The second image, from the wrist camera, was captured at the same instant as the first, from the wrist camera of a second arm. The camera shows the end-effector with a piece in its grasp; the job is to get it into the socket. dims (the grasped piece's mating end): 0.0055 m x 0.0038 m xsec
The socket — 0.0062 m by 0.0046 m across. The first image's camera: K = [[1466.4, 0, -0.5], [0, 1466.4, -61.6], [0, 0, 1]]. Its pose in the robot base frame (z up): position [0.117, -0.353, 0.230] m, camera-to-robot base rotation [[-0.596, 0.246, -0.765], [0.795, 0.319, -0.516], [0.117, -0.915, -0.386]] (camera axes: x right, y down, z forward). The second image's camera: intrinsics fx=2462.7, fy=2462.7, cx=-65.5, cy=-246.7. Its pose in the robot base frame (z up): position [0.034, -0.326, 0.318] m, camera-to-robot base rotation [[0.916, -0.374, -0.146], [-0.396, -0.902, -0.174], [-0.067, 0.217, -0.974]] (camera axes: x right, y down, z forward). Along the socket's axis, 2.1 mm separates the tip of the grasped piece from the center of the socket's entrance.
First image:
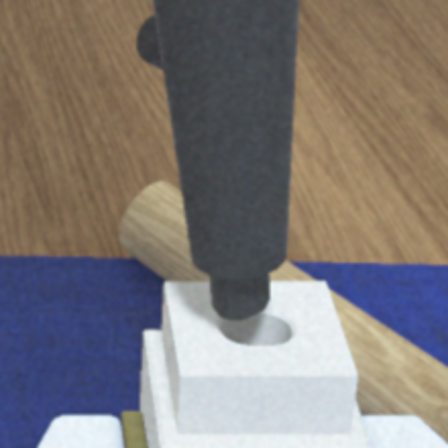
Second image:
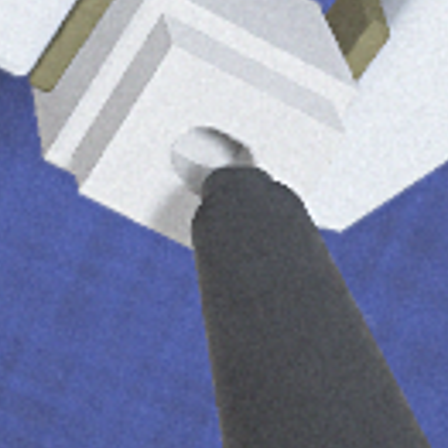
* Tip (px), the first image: (241, 307)
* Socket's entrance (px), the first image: (256, 326)
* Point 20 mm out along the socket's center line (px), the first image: (272, 124)
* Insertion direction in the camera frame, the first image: [0.00, 0.93, 0.38]
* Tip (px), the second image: (236, 185)
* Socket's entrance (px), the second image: (213, 164)
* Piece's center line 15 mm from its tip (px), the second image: (278, 313)
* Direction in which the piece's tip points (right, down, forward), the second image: [-0.07, -0.39, 0.92]
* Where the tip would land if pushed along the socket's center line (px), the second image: (231, 172)
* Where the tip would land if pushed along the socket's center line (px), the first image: (239, 327)
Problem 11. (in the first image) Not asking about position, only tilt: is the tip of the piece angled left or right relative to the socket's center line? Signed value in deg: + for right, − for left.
6
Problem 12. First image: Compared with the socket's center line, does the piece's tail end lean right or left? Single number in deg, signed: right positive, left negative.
-6
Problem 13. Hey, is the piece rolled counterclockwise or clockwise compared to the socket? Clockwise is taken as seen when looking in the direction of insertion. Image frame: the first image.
Counterclockwise
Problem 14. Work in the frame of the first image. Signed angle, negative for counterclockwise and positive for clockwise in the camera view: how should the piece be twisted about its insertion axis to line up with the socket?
31°
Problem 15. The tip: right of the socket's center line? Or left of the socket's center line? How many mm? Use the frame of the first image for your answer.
1 mm left
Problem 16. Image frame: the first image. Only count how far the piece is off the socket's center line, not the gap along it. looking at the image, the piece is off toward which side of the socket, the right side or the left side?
the left side
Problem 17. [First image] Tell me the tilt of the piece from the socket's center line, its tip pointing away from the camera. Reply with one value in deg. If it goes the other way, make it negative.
-4
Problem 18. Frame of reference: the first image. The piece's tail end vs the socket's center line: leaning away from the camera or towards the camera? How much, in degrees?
4° away
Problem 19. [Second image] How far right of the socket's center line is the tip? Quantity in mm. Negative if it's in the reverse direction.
1
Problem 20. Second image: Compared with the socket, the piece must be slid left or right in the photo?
Left
